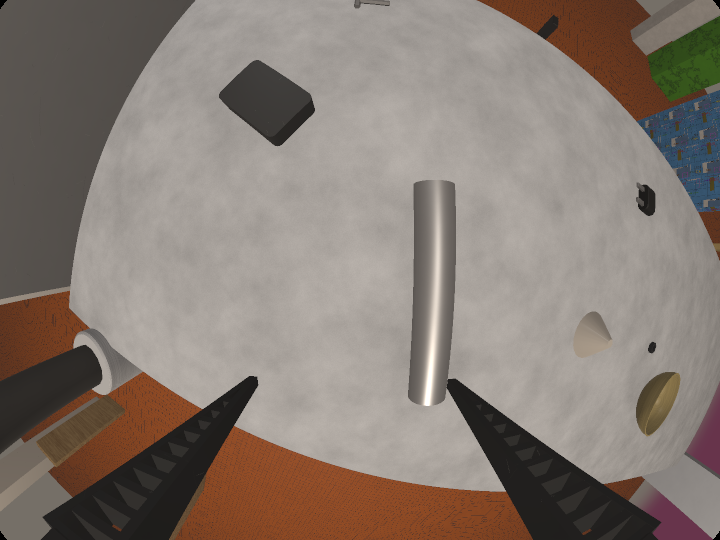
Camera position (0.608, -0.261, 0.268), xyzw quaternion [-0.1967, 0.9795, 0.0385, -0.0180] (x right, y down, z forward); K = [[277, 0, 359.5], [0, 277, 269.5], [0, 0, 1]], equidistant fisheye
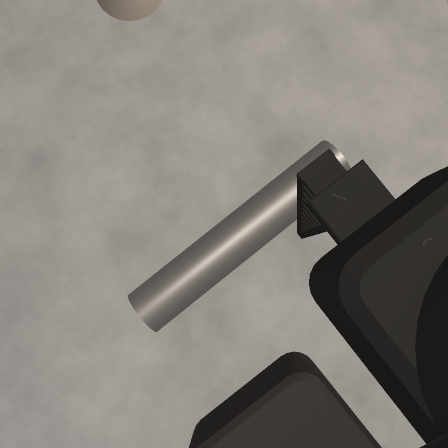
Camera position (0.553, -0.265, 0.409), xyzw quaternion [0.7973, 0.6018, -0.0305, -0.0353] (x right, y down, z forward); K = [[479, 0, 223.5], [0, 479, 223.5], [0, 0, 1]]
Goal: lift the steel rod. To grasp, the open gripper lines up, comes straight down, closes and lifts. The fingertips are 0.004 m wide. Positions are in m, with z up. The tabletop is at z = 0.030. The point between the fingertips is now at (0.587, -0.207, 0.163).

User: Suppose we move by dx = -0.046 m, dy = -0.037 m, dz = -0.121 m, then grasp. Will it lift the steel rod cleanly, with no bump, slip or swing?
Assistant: Yes

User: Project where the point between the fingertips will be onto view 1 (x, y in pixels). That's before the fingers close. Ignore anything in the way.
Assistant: (420, 297)

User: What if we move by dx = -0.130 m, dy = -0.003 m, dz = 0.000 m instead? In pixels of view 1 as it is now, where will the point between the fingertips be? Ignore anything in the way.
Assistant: (557, 430)

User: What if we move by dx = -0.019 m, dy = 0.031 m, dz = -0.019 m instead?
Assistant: (364, 426)

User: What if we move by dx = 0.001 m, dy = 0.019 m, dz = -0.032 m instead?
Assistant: (337, 385)

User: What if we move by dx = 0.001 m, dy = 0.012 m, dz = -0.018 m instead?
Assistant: (342, 387)
